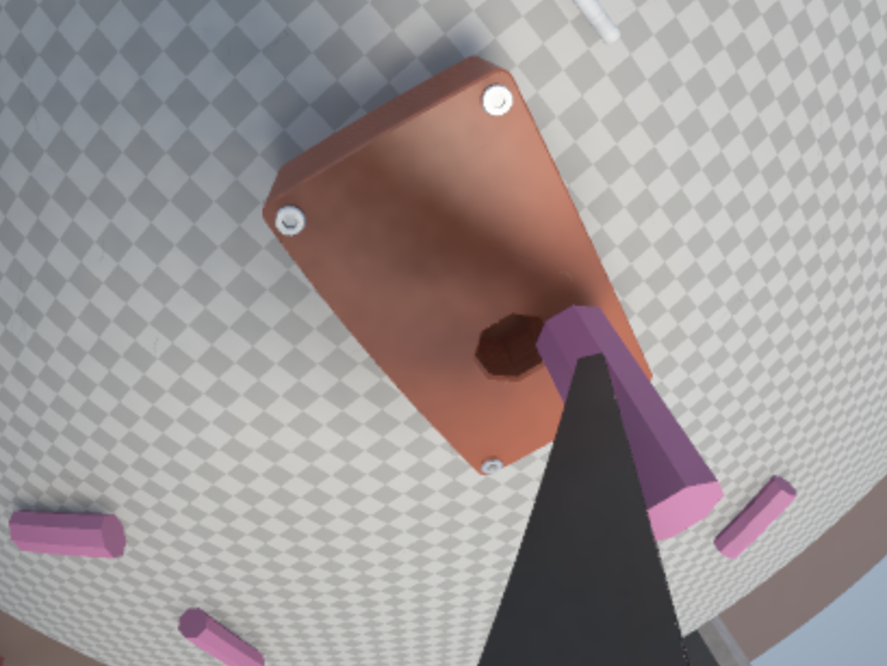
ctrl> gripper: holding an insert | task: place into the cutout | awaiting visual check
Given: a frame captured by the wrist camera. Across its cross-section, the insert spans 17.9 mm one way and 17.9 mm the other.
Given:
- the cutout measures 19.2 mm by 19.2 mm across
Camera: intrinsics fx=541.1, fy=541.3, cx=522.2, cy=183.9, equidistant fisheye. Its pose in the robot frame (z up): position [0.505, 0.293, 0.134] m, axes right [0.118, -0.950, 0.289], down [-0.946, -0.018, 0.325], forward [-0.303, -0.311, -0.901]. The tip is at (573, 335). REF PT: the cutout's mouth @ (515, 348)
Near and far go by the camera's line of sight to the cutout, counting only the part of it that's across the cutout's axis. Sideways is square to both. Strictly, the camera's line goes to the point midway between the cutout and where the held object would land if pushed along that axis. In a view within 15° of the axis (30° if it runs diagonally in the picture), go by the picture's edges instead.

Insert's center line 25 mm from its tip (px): (614, 406)
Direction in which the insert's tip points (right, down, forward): [-0.28, -0.40, 0.87]
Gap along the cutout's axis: 6.8 mm
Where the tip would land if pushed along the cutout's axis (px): (563, 321)
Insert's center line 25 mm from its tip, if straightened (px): (616, 400)

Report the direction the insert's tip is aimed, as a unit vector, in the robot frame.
[0.08, 0.00, -1.00]

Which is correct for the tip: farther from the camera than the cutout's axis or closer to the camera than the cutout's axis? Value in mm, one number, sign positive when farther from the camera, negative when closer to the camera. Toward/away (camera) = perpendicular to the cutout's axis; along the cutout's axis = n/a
-0.2

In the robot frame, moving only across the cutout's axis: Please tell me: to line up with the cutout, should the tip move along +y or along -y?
+y

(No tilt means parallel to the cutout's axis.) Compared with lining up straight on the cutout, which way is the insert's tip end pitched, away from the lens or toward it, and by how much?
Toward the lens, 4°

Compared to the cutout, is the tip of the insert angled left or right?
Right.

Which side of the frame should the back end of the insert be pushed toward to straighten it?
Right

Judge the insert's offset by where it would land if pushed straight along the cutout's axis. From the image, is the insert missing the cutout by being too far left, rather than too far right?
No

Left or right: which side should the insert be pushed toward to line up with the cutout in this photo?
left

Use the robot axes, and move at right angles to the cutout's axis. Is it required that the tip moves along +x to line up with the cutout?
No
